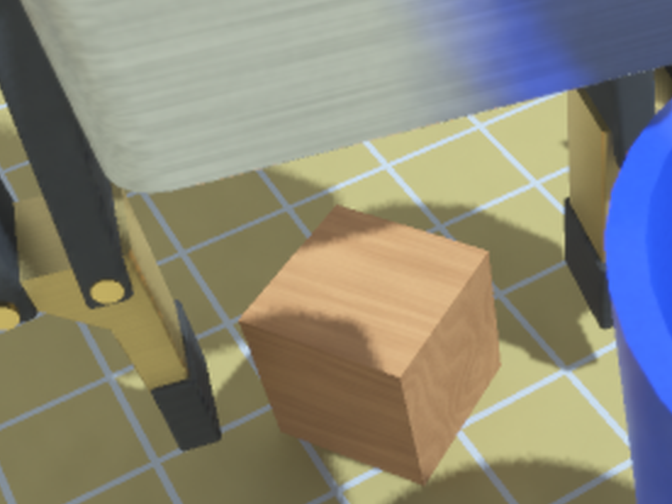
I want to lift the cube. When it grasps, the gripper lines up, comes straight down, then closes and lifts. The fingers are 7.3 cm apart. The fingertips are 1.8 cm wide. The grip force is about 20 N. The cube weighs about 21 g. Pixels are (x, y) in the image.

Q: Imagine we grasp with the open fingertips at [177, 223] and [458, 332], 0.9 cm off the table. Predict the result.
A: A finger hits the cube on the way in.
